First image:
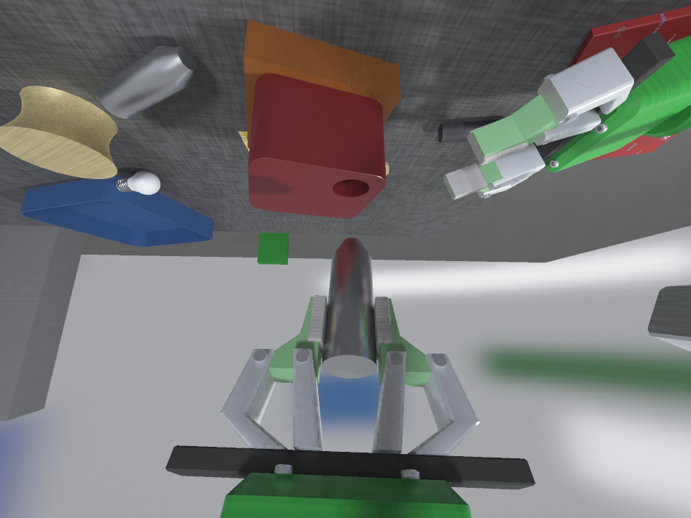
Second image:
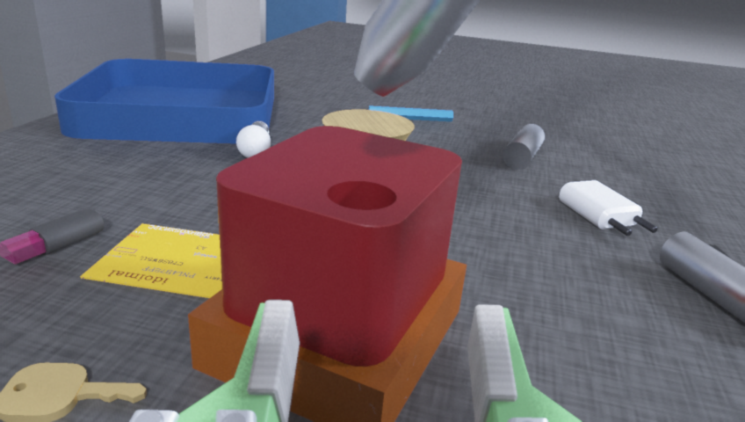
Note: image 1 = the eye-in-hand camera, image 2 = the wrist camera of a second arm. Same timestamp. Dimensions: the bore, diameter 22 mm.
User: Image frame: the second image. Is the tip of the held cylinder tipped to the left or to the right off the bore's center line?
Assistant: Left
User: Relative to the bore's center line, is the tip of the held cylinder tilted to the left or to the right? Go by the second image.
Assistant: Left
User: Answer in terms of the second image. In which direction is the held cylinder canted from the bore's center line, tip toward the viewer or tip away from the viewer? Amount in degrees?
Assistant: Away, 1.4 degrees
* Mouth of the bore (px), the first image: (351, 188)
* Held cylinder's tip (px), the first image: (352, 245)
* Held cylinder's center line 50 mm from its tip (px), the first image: (350, 323)
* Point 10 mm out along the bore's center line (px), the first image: (351, 204)
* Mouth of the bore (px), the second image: (361, 194)
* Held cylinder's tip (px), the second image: (369, 84)
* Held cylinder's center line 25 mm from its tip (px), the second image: (423, 10)
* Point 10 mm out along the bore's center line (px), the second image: (364, 165)
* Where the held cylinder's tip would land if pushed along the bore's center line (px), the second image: (361, 194)
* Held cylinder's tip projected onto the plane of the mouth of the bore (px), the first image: (351, 188)
